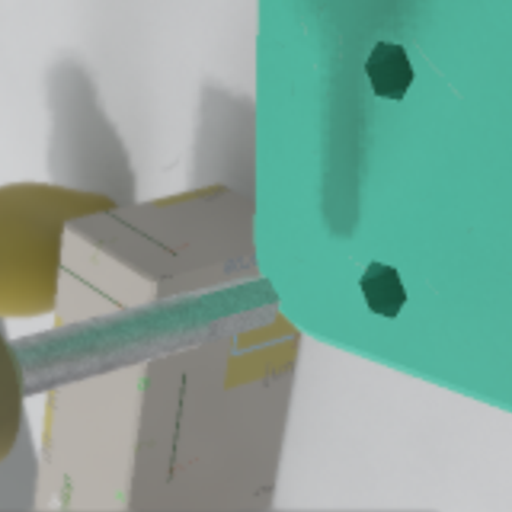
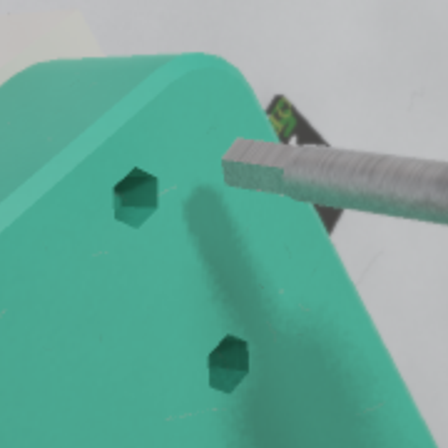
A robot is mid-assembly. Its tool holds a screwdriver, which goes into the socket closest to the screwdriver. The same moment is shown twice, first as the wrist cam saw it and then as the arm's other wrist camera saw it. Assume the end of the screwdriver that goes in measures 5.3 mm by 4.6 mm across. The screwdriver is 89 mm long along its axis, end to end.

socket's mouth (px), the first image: [382, 289]
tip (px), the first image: [262, 298]
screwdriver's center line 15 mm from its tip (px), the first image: [150, 330]
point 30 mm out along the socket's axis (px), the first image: [142, 360]
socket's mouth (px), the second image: [136, 197]
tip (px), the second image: [239, 163]
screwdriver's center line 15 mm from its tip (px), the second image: [339, 177]
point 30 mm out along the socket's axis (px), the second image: [343, 206]
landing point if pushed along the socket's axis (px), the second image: [173, 162]
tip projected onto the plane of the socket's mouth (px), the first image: [340, 276]

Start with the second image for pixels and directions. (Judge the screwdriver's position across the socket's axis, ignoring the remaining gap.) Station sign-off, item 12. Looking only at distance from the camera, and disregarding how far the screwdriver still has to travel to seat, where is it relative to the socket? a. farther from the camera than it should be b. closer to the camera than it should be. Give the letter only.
a

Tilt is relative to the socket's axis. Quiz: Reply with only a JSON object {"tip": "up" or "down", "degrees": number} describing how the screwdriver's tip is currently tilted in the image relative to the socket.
{"tip": "up", "degrees": 4}

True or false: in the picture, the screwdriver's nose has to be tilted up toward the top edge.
False

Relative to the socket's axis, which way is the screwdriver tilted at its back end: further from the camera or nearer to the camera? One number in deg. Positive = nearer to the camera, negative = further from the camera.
2

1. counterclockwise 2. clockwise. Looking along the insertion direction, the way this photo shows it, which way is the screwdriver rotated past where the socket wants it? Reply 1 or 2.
1

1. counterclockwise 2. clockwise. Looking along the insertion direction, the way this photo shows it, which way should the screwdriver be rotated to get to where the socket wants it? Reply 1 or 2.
2
